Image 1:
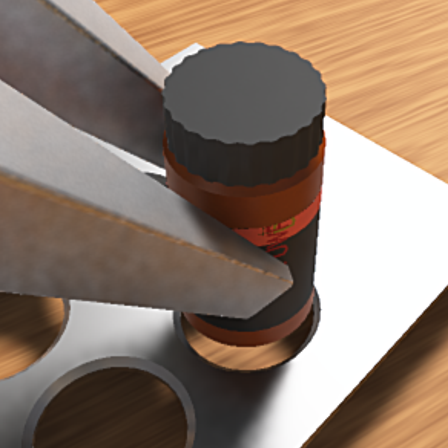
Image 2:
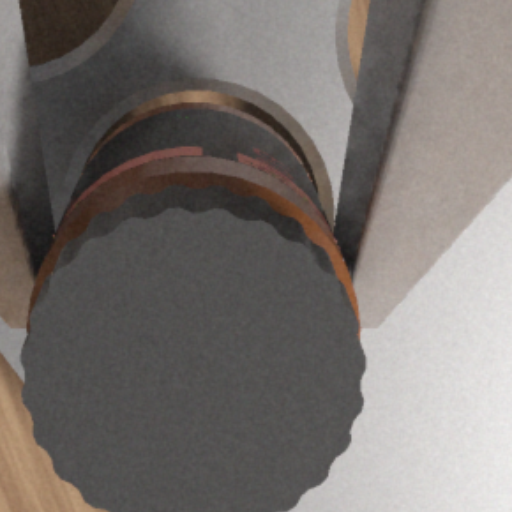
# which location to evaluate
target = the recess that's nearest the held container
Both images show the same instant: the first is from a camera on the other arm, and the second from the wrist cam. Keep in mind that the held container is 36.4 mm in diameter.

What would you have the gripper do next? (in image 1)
It's lined up and straight, so slide it straight in.
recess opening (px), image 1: (247, 306)
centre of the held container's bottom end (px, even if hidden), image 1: (246, 293)
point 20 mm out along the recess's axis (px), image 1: (247, 261)
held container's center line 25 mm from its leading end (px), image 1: (246, 233)
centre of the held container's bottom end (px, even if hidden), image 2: (194, 228)
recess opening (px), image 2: (197, 220)
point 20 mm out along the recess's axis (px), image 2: (197, 250)
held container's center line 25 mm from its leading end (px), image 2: (194, 269)
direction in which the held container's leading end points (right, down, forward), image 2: [0.00, -0.39, 0.92]
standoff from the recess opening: 7 mm
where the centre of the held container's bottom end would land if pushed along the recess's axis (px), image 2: (194, 218)
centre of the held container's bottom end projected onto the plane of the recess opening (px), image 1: (246, 308)
